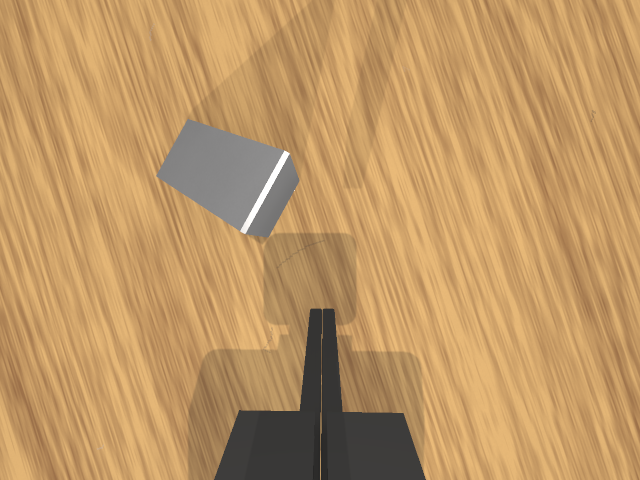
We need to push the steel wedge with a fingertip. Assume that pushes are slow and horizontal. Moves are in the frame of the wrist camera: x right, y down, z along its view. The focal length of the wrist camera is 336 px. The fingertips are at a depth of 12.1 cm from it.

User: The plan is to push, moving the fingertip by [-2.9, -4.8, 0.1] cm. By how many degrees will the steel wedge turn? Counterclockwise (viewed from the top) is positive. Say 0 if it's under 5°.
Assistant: 0

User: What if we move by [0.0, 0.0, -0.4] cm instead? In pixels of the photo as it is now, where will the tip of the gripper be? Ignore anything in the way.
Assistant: [322, 337]

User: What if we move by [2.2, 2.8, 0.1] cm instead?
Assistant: [383, 410]

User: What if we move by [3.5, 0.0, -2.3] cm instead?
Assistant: [442, 356]
